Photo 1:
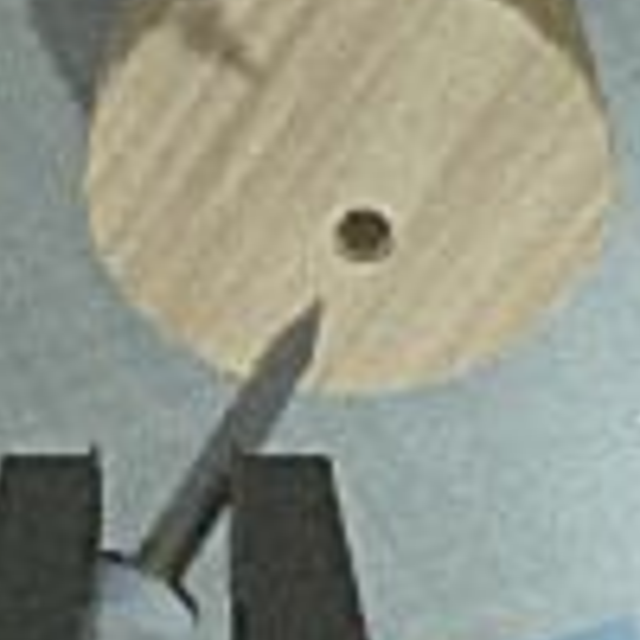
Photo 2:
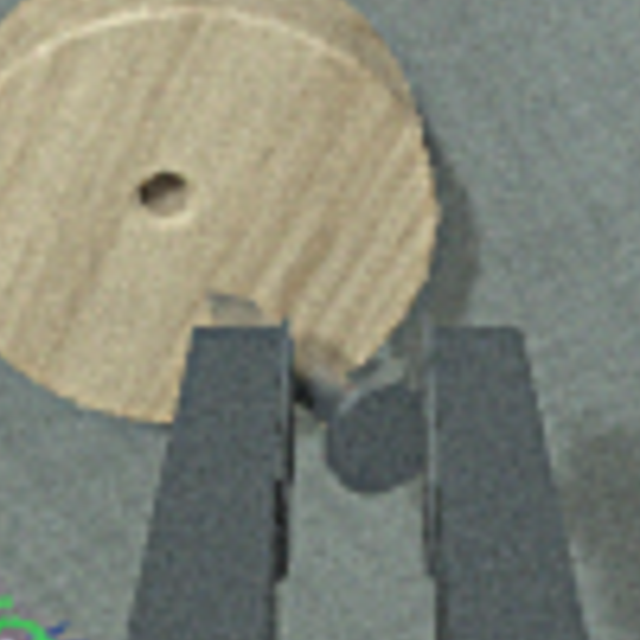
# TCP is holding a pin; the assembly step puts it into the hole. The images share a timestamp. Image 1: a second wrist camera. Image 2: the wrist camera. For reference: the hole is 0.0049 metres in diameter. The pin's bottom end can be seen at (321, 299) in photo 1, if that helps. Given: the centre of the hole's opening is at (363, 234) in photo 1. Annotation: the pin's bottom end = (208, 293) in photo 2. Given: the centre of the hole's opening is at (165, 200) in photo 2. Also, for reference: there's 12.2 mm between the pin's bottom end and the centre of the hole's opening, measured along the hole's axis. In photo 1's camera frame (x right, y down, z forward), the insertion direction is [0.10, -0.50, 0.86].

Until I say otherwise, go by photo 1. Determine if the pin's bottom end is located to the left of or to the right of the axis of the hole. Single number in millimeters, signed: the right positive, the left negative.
-3

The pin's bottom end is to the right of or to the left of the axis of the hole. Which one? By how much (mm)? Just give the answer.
left, 3 mm

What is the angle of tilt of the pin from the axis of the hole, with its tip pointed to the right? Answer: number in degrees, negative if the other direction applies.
23

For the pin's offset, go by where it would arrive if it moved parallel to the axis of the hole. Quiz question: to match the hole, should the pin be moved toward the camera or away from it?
Away from it

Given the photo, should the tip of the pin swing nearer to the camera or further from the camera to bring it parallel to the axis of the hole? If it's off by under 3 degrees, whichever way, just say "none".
further

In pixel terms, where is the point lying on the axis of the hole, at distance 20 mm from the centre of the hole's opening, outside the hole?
(361, 381)

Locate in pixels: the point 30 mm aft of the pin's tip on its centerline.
(149, 582)

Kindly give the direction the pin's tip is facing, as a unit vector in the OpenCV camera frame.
[0.47, -0.61, 0.64]

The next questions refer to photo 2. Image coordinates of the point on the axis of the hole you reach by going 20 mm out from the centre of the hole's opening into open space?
(167, 330)

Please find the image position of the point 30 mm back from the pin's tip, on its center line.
(372, 432)

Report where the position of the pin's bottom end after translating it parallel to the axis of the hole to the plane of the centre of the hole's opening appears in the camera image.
(204, 217)

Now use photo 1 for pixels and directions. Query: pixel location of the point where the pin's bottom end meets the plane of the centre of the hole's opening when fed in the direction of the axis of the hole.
(325, 214)
